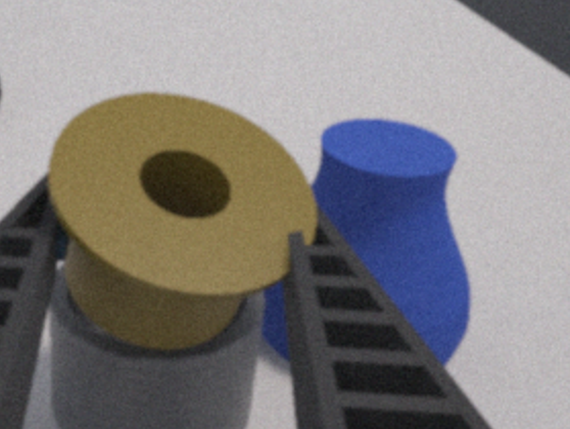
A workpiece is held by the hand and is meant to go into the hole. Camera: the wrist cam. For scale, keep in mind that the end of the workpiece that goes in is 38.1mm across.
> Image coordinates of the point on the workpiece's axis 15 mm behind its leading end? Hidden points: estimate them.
(170, 226)
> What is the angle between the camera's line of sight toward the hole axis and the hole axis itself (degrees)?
55 degrees
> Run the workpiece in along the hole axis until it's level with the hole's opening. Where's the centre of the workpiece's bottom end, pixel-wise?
(152, 306)
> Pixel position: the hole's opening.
(156, 290)
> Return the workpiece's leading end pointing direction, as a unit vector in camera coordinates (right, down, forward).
[-0.21, 0.65, 0.73]
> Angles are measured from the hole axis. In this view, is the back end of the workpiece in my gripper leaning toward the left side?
No
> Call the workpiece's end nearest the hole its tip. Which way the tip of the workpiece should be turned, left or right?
It should be turned to the right.
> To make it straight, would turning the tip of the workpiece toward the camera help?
Yes
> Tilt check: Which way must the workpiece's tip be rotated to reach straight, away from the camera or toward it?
The tip must be rotated 17° toward the camera.
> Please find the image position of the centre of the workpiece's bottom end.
(153, 272)
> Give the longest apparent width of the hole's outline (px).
181 px
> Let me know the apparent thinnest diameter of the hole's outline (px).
105 px
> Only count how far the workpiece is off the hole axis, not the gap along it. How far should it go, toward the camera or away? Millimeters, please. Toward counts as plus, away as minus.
-6.2 mm
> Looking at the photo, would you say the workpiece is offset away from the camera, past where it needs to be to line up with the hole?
No
